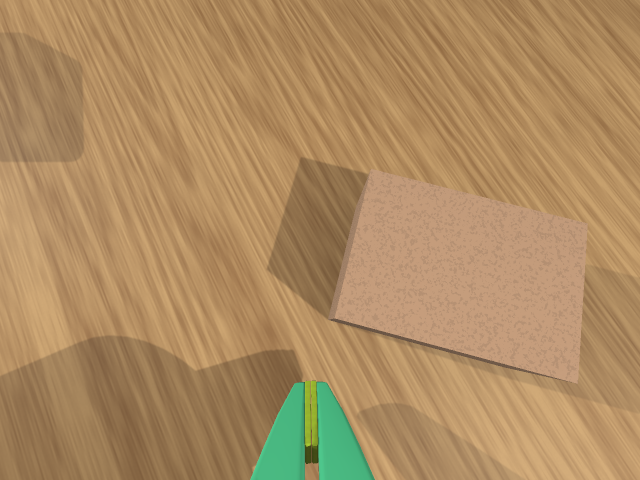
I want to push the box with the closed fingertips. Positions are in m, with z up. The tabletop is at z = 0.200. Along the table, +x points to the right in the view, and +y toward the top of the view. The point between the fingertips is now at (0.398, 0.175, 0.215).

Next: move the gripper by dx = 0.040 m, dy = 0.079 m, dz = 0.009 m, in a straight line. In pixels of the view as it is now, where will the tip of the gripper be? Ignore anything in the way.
(421, 164)

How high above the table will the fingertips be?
0.024 m

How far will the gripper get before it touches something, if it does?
About 0.021 m
